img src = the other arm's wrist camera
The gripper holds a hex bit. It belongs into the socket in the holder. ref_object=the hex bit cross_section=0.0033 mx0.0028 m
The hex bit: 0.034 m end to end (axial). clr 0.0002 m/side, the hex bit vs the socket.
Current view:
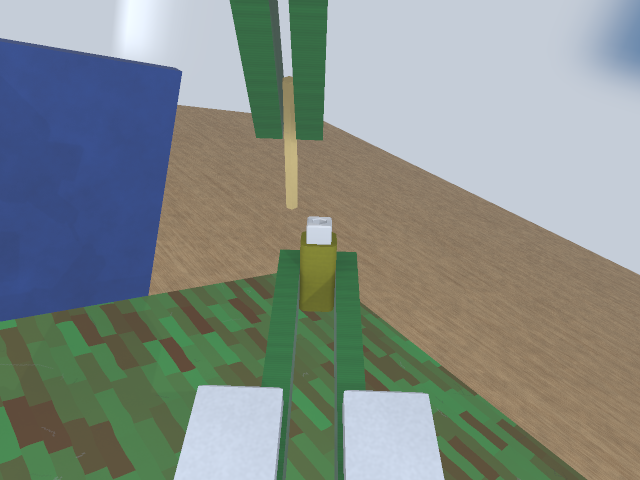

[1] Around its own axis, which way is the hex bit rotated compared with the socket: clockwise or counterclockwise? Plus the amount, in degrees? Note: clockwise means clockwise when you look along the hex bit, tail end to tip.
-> Can't tell exactly from this view: somewhere between 26 degrees clockwise and 10 degrees counterclockwise. A closer look or another angle would help.

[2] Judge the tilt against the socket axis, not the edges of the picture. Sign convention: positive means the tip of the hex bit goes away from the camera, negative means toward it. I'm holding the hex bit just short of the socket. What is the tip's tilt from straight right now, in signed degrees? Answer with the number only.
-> 21

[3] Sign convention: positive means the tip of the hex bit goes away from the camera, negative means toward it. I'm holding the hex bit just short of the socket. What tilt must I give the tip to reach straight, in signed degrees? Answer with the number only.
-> -21
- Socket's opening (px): (319, 221)
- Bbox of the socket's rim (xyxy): [312, 218, 325, 223]
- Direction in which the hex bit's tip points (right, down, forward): [-0.03, 0.70, 0.71]
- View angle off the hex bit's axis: 49 degrees
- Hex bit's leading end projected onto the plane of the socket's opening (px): (291, 220)
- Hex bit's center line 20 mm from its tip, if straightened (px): (292, 125)
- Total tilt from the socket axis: 21 degrees
